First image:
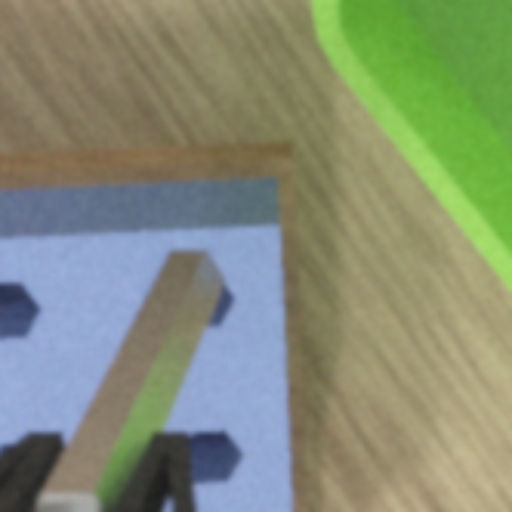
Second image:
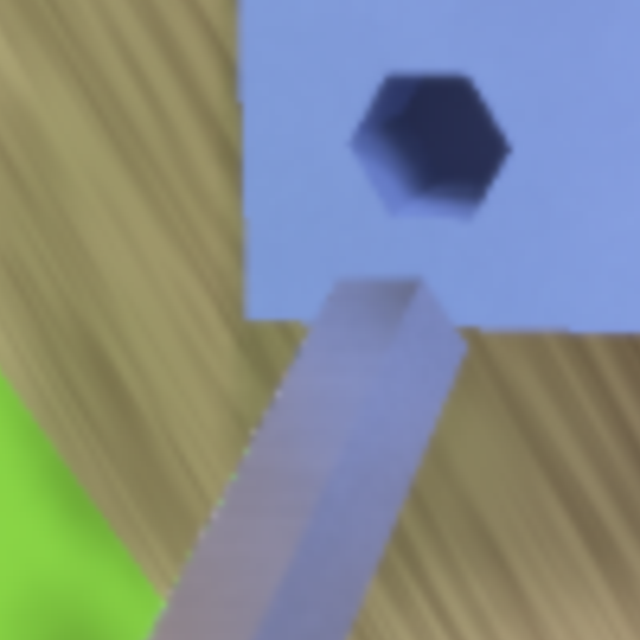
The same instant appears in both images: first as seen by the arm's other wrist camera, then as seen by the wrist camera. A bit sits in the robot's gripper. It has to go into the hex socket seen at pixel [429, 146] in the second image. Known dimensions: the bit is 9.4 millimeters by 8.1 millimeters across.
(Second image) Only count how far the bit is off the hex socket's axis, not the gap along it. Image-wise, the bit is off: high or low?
Low

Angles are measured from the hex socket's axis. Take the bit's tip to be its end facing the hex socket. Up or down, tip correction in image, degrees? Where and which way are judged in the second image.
Down 7°

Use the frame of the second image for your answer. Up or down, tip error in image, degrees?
Up 7°

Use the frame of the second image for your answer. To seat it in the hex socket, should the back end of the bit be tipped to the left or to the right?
left

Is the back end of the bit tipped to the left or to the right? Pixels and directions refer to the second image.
right
